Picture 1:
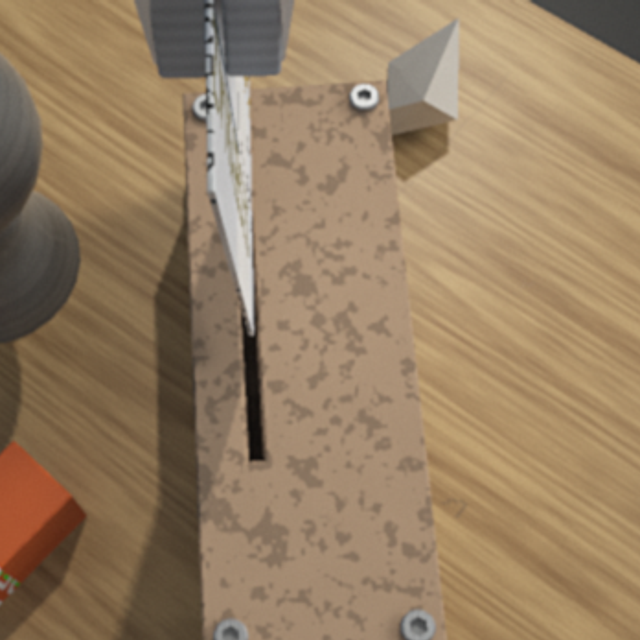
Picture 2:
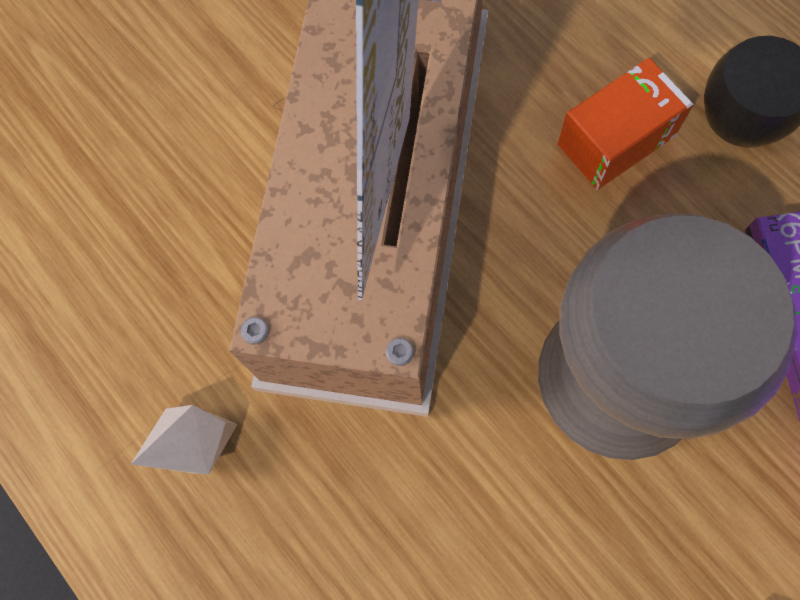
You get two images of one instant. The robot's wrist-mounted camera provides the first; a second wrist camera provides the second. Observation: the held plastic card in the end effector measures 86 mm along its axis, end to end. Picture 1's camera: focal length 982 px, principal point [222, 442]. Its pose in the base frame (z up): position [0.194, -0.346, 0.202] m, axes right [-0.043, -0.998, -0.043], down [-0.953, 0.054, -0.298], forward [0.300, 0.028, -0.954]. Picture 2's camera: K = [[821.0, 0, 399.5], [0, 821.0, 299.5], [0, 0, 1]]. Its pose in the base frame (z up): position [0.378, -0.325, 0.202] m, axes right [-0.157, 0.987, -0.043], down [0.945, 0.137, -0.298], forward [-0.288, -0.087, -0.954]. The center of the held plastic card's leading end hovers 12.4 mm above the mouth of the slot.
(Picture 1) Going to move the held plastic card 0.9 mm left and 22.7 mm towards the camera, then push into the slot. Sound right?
No. Tilt the held plastic card's top 3° right and 12° away from the camera, pivoting on its tip. Turn it 3° counterclockwise, as seen from its top. Then make that move, and slide it straight in.
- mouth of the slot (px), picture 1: [249, 332]
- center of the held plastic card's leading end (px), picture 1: [249, 205]
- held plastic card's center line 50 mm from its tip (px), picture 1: [230, 101]
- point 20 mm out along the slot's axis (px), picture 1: [247, 289]
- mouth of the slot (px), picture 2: [407, 144]
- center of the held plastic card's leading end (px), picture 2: [385, 203]
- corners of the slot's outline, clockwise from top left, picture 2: [417, 50], [429, 51], [396, 245], [383, 243]
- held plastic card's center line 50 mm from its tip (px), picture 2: [392, 44]
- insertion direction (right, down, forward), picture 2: [0.04, 0.30, 0.95]
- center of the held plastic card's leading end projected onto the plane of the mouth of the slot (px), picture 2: [388, 223]
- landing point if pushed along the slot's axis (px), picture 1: [250, 235]
